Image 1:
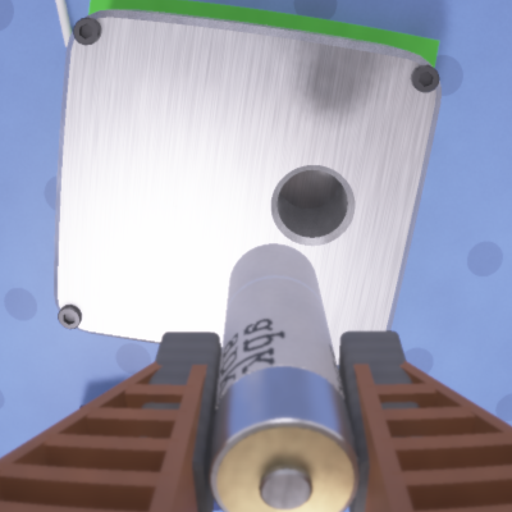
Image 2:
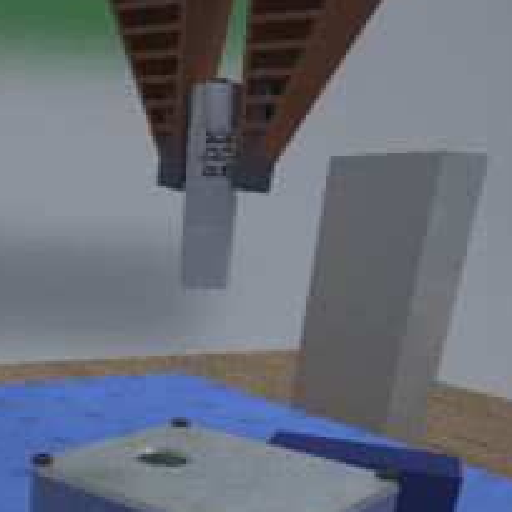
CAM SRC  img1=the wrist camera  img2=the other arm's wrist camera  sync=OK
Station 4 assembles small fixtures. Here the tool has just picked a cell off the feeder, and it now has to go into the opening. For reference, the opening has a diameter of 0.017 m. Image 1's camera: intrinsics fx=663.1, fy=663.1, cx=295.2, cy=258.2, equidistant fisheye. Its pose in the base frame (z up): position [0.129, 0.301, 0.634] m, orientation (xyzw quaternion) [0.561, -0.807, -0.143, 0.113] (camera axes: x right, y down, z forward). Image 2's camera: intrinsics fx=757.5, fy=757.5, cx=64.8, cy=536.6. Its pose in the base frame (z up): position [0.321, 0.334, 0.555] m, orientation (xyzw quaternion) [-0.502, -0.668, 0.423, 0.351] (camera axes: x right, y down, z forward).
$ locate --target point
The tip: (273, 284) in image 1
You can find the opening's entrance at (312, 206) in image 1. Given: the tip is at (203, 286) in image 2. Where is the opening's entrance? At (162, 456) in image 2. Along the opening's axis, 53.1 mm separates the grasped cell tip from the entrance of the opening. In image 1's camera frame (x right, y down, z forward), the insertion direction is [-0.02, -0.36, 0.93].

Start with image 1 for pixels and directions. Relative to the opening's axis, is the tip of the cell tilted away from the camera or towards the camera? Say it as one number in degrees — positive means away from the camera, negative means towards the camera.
1.1
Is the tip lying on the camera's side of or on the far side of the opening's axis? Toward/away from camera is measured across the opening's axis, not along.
Camera's side
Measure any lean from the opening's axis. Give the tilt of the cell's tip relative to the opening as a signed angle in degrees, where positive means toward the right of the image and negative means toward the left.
-1.9°
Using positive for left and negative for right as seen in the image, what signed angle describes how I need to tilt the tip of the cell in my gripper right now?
-1.9°
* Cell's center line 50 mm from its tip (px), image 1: (285, 483)
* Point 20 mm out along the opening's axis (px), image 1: (317, 233)
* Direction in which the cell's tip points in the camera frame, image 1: [-0.05, -0.34, 0.94]
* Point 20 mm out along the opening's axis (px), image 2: (168, 395)
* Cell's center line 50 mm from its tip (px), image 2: (218, 85)
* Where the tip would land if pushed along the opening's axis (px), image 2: (184, 464)
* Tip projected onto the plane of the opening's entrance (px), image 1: (275, 196)
